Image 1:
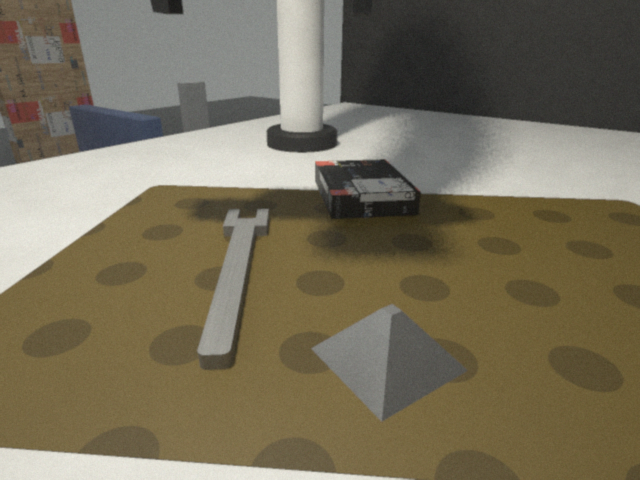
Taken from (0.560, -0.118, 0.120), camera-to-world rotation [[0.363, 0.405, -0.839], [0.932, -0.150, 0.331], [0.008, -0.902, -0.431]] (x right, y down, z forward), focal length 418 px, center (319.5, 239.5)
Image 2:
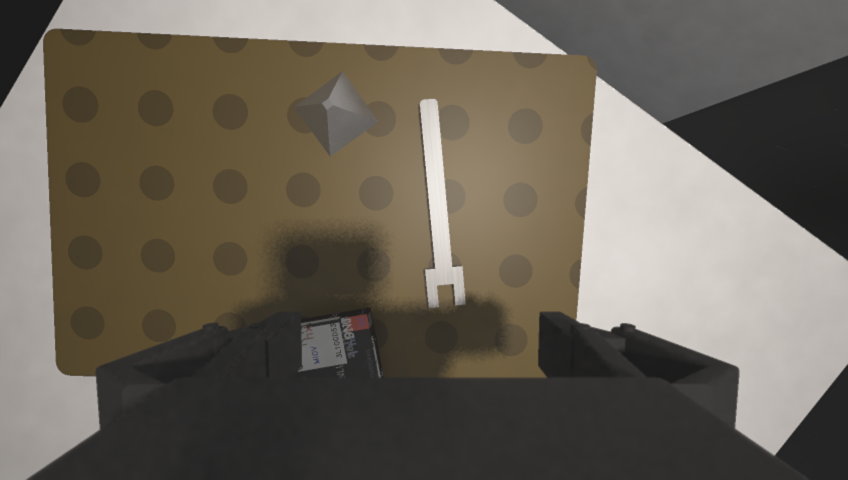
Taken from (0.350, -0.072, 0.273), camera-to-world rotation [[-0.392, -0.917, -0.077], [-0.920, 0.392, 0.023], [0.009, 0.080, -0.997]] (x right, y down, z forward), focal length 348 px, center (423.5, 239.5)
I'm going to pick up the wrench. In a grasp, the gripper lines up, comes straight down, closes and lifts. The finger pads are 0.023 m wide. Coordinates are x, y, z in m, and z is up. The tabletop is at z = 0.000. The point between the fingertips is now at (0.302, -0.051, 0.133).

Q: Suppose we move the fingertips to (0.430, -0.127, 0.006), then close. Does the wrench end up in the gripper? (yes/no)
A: no

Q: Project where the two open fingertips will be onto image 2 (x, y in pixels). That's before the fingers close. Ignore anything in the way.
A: (381, 82) and (513, 83)

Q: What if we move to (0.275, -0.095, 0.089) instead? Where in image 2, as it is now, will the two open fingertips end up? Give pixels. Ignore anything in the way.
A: (425, 323) and (605, 323)

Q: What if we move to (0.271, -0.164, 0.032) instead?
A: (516, 264) and (655, 265)
